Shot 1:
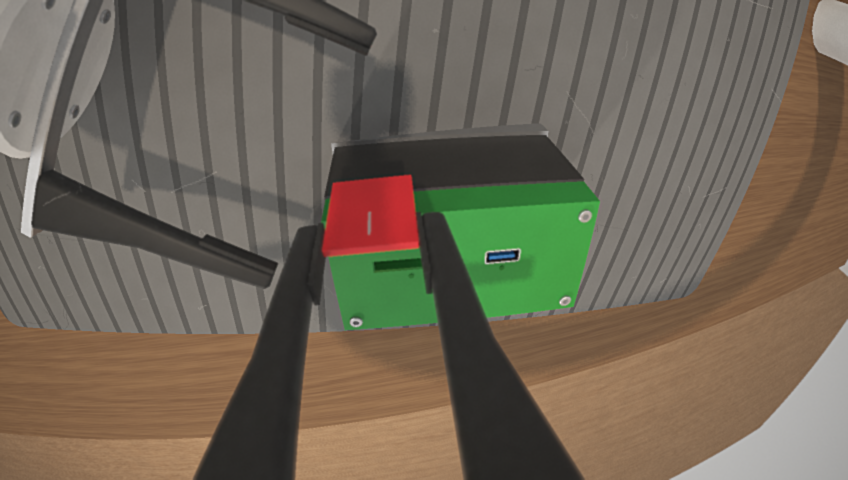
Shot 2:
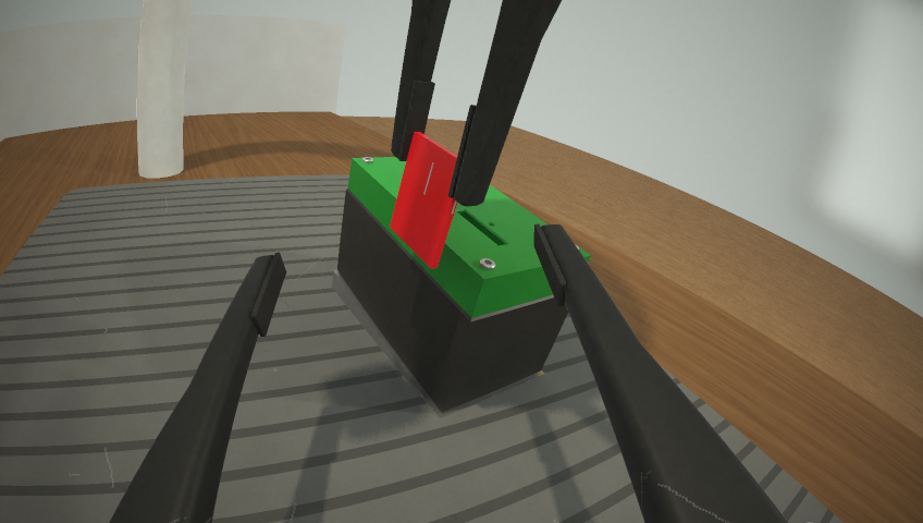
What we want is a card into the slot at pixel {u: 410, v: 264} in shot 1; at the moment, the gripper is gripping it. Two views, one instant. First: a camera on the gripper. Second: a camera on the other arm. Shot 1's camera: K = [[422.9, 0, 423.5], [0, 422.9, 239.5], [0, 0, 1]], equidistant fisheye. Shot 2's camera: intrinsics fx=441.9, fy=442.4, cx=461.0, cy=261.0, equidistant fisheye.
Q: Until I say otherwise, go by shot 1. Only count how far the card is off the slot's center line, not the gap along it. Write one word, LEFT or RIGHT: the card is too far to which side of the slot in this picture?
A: LEFT
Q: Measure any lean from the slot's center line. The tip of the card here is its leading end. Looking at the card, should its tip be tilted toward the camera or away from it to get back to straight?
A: away
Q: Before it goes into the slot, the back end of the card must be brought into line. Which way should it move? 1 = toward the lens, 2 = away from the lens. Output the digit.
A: 1
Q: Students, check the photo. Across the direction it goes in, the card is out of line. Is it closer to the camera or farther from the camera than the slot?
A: Closer
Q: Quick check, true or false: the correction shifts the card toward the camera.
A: False
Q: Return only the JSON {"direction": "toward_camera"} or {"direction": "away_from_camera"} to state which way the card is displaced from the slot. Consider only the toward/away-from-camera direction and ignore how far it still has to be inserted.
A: {"direction": "toward_camera"}
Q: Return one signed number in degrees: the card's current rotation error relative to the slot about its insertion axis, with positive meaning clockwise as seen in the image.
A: -2
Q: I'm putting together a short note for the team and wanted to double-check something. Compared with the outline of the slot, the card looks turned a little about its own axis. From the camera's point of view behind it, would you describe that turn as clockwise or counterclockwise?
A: Counterclockwise
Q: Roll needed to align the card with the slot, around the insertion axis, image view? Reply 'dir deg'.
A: cw 2
